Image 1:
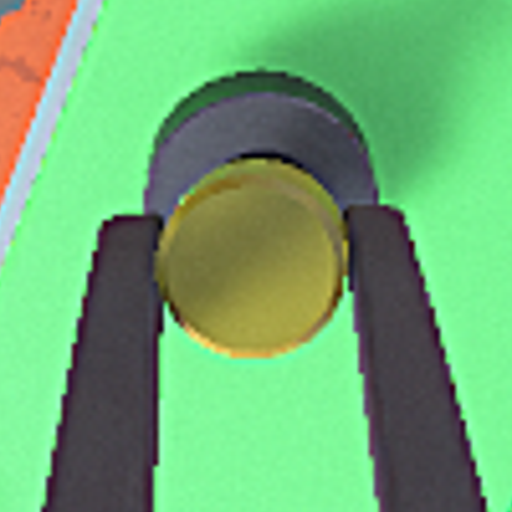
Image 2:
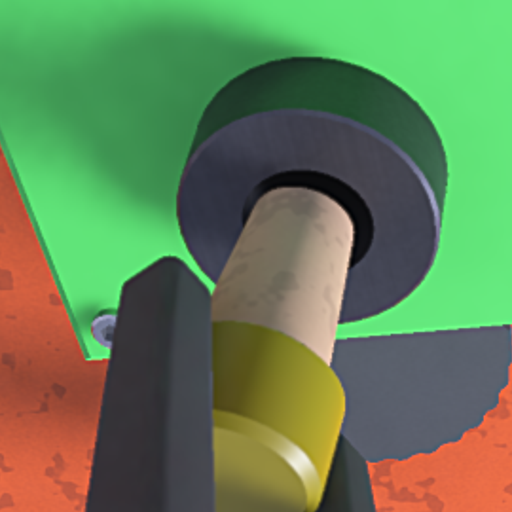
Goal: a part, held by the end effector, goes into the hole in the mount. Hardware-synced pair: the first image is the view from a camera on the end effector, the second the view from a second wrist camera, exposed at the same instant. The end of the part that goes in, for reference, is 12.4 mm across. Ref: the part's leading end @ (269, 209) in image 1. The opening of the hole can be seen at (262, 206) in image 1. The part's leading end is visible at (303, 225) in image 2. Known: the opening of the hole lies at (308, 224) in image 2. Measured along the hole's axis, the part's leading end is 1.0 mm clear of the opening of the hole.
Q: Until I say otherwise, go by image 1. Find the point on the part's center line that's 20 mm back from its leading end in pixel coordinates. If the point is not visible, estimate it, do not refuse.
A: (259, 245)
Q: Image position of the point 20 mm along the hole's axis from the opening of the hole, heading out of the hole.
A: (266, 272)
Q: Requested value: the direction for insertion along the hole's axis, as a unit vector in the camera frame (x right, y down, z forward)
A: [-0.17, -0.35, 0.92]
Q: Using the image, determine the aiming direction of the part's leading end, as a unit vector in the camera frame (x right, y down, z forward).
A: [-0.11, -0.19, 0.98]
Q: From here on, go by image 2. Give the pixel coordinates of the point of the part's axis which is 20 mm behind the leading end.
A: (252, 379)
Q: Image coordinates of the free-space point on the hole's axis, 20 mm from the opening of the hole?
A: (278, 356)
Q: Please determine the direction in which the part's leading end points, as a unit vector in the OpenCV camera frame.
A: [0.13, -0.75, 0.65]
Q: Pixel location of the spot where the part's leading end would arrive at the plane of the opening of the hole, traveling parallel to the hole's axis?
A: (304, 218)
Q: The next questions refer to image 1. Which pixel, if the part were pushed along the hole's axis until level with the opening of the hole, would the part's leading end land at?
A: (269, 206)
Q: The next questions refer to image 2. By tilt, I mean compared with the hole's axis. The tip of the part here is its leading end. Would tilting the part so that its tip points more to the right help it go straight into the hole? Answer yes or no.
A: no
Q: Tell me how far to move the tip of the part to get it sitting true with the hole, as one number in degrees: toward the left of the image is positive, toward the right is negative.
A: 4°
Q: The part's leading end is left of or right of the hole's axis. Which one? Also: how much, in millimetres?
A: 0.5 mm left
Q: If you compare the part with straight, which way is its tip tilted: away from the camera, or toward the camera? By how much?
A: Toward the camera, 10 degrees
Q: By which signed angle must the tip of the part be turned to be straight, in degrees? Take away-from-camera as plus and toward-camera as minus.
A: +10°
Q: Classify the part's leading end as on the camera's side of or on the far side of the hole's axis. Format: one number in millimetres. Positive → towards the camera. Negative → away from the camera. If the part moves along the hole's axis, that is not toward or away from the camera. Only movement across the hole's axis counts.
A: 0.6
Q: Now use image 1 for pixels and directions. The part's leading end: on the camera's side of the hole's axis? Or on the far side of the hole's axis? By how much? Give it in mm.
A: 0.1 mm to the far side
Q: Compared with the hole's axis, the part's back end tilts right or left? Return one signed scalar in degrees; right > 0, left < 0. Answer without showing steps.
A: -4
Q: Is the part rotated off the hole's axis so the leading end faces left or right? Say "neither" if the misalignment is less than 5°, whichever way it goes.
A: neither
